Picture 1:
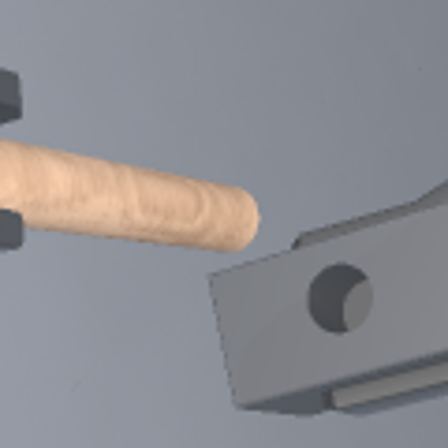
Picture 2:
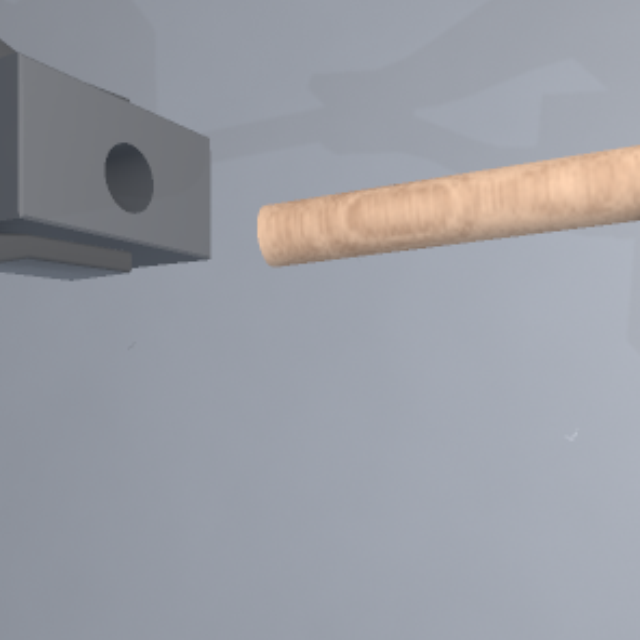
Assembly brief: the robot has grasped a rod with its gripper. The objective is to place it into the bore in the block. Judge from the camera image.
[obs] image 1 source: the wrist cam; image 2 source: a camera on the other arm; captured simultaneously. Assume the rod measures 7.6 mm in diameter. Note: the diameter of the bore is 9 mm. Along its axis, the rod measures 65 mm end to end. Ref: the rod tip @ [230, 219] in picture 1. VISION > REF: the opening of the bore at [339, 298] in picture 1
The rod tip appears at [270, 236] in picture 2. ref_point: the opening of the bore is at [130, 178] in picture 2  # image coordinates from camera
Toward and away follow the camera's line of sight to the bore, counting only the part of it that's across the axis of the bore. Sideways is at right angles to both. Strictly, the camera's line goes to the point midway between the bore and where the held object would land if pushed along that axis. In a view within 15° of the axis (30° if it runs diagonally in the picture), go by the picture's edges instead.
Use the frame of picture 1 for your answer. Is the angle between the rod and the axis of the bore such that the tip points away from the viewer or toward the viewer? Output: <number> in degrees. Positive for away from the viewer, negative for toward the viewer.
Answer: -5

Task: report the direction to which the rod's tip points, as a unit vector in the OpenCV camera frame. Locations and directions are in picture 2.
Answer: [-0.93, 0.07, 0.35]

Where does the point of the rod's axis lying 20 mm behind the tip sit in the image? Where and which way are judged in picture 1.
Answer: [125, 202]

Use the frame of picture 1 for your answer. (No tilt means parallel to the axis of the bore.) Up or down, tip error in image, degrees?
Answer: Up 7°

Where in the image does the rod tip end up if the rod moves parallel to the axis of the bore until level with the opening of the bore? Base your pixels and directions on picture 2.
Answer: [156, 250]

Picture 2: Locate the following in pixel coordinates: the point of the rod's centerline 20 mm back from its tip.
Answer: [430, 213]

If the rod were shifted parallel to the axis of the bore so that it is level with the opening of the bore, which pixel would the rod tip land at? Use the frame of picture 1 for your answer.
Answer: [290, 245]

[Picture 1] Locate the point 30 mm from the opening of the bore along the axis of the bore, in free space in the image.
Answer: [241, 262]

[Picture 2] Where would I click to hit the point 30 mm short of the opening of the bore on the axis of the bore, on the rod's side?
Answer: [335, 140]

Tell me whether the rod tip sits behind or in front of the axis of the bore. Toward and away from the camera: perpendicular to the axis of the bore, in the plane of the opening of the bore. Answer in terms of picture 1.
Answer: Behind

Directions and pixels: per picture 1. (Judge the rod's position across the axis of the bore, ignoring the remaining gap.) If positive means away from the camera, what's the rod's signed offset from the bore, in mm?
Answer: +9.1 mm

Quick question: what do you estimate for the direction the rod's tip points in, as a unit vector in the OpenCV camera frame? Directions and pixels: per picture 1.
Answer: [0.47, -0.06, 0.88]

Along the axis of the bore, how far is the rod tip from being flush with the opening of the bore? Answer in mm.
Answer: 18.1 mm
